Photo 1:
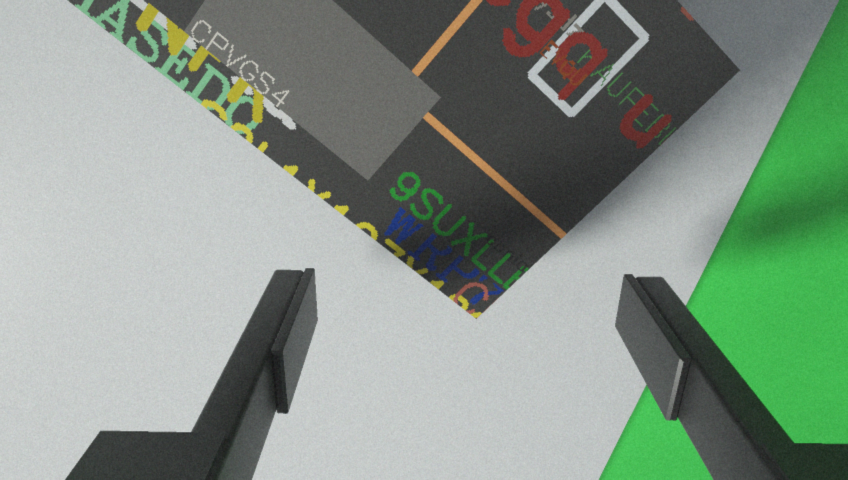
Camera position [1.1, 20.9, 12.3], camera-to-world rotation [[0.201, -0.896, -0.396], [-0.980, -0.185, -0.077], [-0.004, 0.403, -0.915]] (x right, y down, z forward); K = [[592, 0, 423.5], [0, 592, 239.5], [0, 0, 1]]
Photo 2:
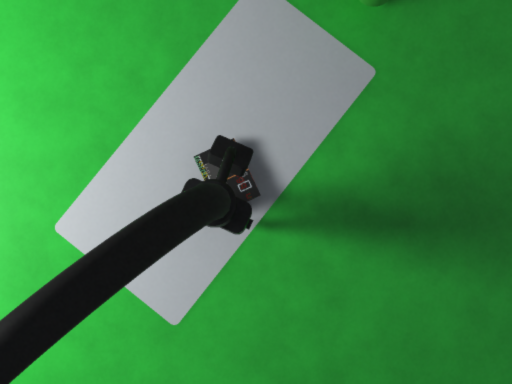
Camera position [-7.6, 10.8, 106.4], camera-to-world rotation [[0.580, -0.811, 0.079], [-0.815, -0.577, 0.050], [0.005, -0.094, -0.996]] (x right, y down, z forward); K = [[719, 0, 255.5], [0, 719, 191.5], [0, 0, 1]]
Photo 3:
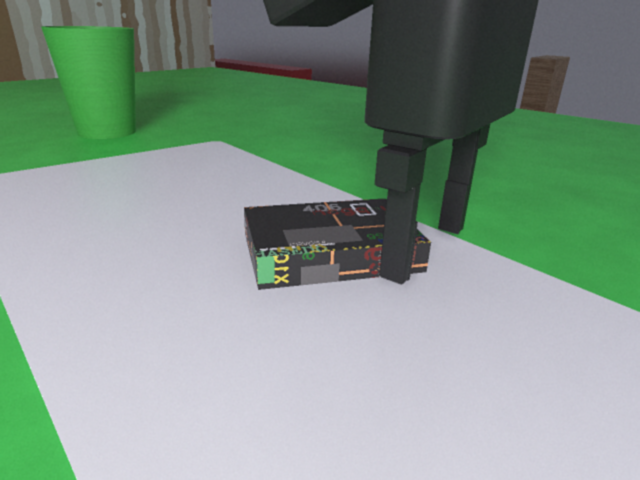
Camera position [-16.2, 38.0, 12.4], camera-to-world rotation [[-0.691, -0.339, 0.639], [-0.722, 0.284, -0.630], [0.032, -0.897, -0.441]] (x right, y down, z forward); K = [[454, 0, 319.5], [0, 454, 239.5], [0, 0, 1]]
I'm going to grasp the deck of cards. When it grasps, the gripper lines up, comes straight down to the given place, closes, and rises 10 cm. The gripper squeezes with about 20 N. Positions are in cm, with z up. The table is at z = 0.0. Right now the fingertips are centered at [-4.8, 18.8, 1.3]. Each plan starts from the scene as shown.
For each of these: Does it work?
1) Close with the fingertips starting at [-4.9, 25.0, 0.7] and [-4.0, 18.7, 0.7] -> No
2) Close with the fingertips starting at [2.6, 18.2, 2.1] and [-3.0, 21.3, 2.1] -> No
